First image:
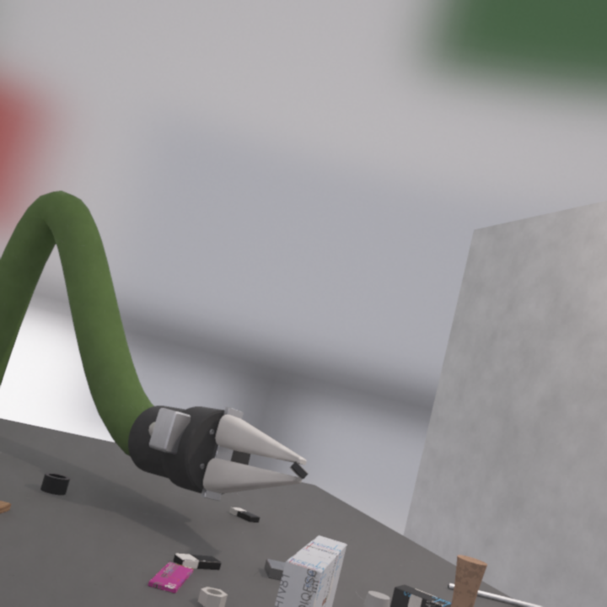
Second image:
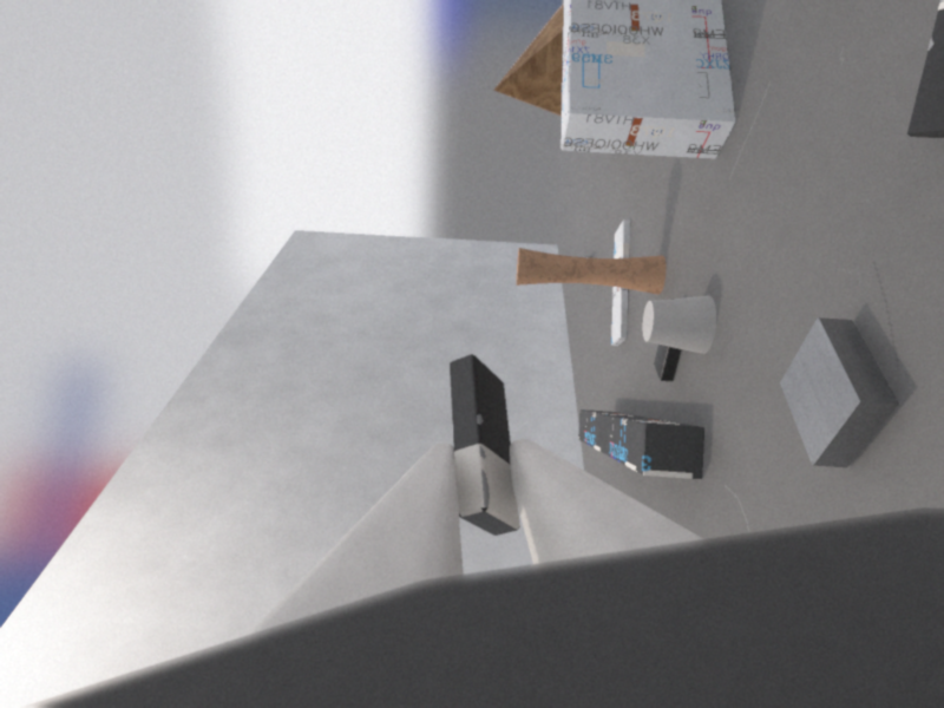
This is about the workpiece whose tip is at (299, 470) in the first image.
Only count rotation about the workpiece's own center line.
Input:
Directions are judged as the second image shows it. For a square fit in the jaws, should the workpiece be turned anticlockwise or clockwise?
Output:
Clockwise
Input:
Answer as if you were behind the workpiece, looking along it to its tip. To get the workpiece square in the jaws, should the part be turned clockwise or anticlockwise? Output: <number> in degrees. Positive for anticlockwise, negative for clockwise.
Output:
-30
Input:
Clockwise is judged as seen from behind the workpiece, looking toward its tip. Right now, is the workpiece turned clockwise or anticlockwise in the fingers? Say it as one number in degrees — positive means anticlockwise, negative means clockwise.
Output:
30
